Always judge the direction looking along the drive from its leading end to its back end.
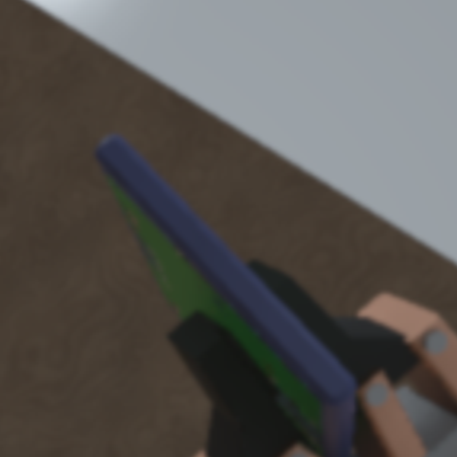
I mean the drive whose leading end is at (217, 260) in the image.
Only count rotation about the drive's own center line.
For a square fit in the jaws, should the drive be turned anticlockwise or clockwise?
anticlockwise
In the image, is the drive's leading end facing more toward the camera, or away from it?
toward
